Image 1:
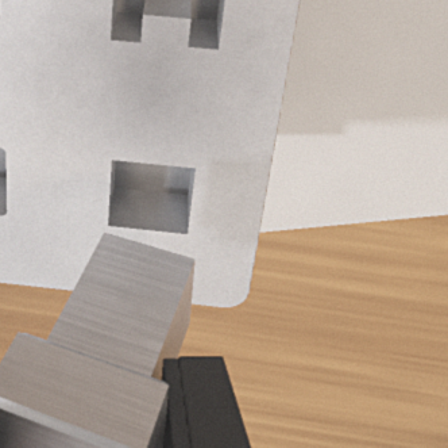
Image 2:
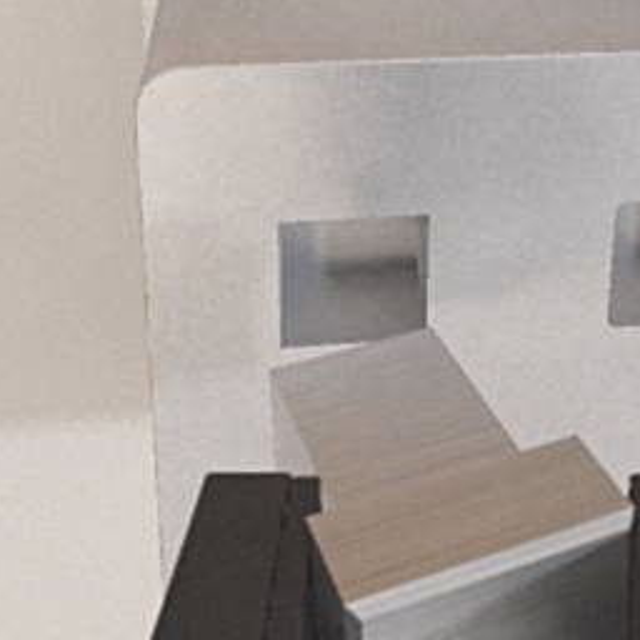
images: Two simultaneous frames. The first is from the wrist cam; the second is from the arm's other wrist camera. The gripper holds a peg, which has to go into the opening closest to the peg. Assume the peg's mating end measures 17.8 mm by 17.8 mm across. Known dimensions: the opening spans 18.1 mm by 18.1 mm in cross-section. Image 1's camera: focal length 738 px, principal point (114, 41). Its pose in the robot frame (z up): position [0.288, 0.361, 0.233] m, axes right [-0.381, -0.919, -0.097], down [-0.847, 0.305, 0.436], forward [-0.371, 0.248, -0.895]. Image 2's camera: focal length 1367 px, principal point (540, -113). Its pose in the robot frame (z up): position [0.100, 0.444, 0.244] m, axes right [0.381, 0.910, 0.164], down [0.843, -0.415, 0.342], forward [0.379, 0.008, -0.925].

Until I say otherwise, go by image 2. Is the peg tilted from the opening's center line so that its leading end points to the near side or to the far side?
far side
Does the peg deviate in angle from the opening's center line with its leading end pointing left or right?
left
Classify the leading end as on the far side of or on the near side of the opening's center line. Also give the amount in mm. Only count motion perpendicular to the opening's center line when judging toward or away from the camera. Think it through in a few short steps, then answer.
Image 2: leading end at (354, 419), opening at (354, 282)
Image 1: leading end at (148, 276), opening at (150, 197)
Let g be the gap along the axis, d the offset away from image 2's camera, and s the offset to the right in image 2
s ≈ -0.9 mm
In image 2 it looks 14.0 mm out along the axis: 0.59 g + 0.81 d = 14.0
In image 1 it looks 14.6 mm out along the axis: 0.61 g - 0.79 d + 0.04 s = 14.6
Solving: g = 23.9 mm, d = -0.1 mm
=> 0.1 mm to the near side
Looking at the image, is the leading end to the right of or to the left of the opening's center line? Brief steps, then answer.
Leading end at (354, 419), opening at (354, 282)
Gap along the axis ≈ 23.8 mm
Pushed straight in, it lands at (347, 282)
Its miss has a component of 7.2 px left
Scale that way ≈ 8.27 px/mm
Offset = 7.2 / 8.27 = 0.9 mm
=> left
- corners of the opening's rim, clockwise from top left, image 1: (111, 159), (195, 168), (187, 234), (107, 226)
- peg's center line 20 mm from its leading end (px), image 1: (110, 364)
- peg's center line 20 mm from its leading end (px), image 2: (419, 539)
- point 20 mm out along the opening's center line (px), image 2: (361, 394)
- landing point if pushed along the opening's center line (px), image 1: (154, 198)
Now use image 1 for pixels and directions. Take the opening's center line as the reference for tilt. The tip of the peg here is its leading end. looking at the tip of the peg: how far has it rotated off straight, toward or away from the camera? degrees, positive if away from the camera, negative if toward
-7°
